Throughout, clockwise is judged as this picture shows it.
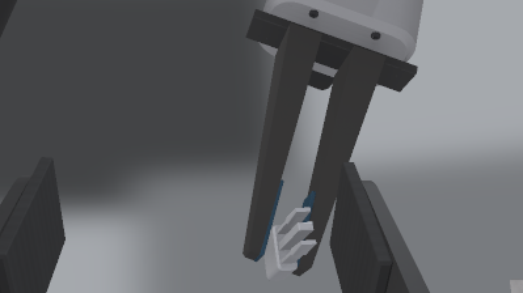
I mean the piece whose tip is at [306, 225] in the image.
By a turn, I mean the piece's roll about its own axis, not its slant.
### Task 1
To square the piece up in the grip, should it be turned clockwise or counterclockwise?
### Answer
Clockwise
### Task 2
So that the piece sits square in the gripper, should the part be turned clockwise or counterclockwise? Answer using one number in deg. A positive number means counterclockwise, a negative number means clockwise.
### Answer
-22
